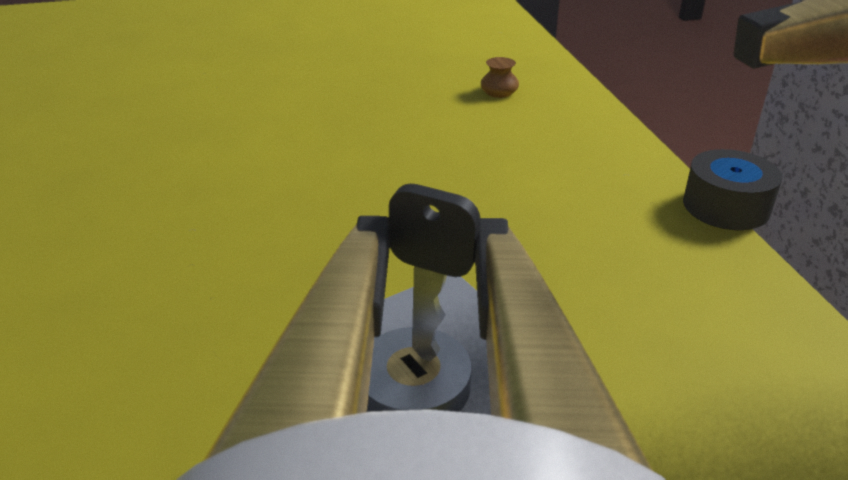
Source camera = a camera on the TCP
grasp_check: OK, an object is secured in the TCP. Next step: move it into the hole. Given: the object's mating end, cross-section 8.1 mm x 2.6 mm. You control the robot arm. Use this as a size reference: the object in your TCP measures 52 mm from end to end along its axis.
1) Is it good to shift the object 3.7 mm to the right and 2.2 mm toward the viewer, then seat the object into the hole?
Not yet. That move goes the wrong way. Tilt the object's top 2° to the left and 3° away from the viewer, pivoting on its leading end. Roll it 35° clockwise, as seen from its top. Move the object 3.7 mm to the left and 2.2 mm toward the viewer. Then guide it straight in.
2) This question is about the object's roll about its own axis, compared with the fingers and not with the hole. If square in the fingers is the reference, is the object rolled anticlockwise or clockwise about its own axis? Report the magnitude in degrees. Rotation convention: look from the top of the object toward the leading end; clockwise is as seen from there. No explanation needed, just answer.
Clockwise, 21°
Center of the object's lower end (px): [427, 356]
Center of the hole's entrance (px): [413, 365]
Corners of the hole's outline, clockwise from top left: [399, 358], [409, 353], [427, 373], [417, 378]
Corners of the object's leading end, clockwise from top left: [425, 352], [433, 354], [430, 361], [421, 358]
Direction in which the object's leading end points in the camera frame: [-0.03, 0.79, 0.62]
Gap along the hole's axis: 1.0 mm
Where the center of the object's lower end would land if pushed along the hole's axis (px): [427, 359]
